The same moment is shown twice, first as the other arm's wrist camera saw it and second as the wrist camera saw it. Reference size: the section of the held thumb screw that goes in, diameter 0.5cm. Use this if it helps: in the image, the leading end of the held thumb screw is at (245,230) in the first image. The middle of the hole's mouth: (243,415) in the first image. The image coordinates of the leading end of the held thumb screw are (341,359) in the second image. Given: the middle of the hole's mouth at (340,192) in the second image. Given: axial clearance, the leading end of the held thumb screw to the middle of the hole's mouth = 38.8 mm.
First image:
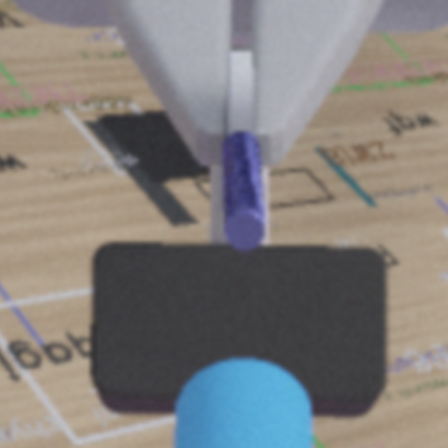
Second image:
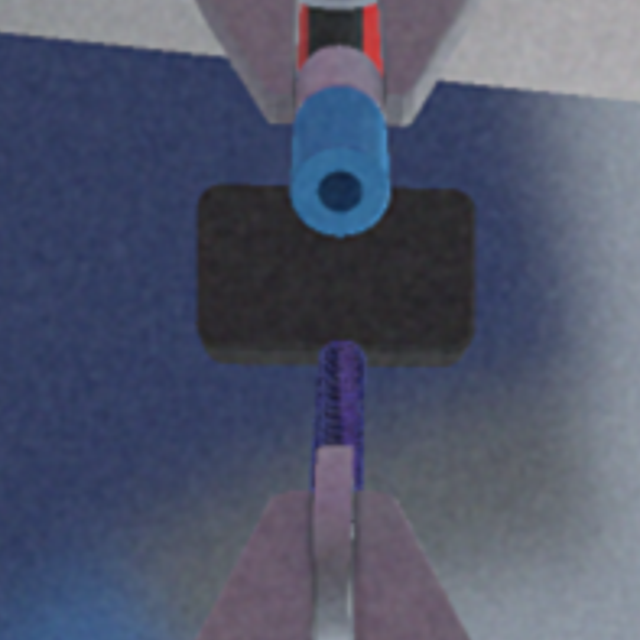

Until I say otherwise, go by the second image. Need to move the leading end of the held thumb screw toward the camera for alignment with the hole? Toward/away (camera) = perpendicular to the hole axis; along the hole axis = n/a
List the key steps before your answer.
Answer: Leading end at (341,359), hole at (340,192)
Gap along the axis ≈ 38.8 mm
Pushed straight in, it lands at (340,179)
Its miss has a component of 12.0 px toward the camera
Scale that way ≈ 7.27 px/mm
Offset = 12.0 / 7.27 = 1.7 mm
Answer: no

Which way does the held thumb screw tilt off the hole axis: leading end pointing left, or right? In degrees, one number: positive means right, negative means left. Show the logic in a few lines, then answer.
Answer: Leading end at (341,359)
30 mm back along its center line: (333,553)
If it were straight, that would be at (343,559)
The difference has a component of 9.7 px left
At about 11.44 px/mm, that's 9.7 / 11.44 = 0.8 mm
Its rear end leans asin(0.8 / 30) = 2° that way, so its leading end points right
Answer: +2

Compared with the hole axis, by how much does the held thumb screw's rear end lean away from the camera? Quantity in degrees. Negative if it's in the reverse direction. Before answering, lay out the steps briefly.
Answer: If it were straight, the held thumb screw would be seen about 35° from end-on
It's seen about 34° from end-on
Its rear end leans 35 - 34 = 1° toward the camera, so its leading end points away from the camera
Answer: -1

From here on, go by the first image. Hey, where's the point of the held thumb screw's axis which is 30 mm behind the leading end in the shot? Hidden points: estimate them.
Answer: (239,125)

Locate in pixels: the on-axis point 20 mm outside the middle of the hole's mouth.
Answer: (244,303)

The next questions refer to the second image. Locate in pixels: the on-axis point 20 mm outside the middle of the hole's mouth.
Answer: (340,276)

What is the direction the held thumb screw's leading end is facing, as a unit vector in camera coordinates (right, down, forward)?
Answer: [0.01, -0.69, 0.73]

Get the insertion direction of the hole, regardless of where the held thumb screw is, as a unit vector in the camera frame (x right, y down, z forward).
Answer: [-0.02, -0.70, 0.71]

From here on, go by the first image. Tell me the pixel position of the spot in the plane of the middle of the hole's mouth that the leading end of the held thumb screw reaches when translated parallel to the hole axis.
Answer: (243,429)
